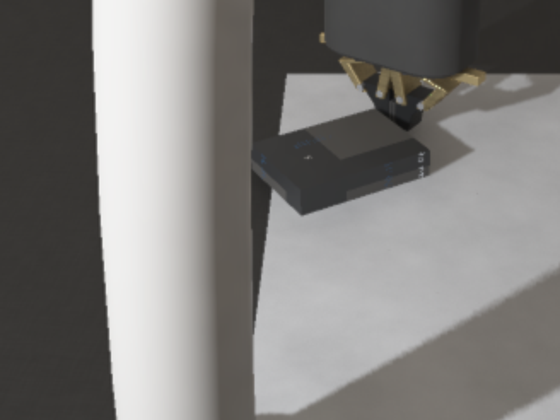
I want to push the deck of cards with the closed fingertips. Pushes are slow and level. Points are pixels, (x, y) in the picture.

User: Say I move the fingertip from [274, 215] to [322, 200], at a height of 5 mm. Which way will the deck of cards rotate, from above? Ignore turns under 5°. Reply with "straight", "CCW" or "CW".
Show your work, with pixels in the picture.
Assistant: In the picture, it goes mostly right.
The center of mass is at [339, 159]. Projected to the push's height, it's at [339, 164].
The push's line passes below the center of mass.
Pushing right, below the center of mass, turns it counterclockwise.
Answer: CCW
